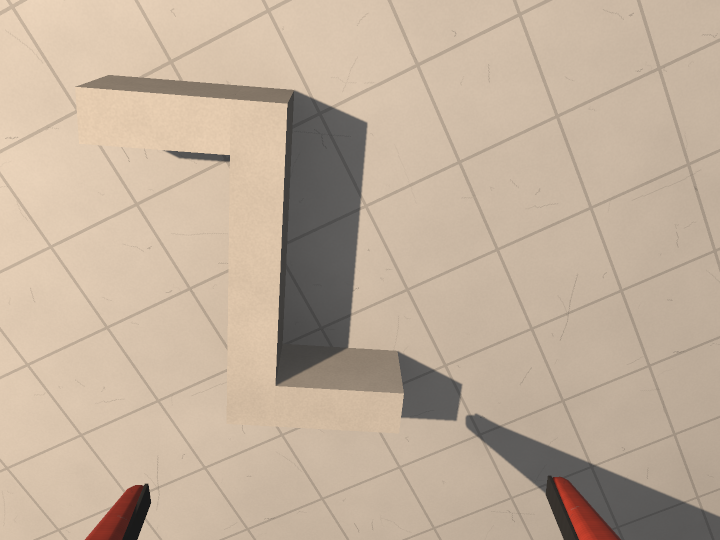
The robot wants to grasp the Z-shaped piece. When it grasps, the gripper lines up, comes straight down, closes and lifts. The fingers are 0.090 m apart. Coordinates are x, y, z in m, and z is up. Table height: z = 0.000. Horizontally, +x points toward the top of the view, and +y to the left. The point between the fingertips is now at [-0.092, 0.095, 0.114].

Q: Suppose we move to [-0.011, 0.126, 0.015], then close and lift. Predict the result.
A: A finger hits the Z-shaped piece on the way in.

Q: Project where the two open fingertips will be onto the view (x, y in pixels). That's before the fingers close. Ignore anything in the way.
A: [103, 75] and [388, 73]

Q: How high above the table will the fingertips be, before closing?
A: 0.015 m
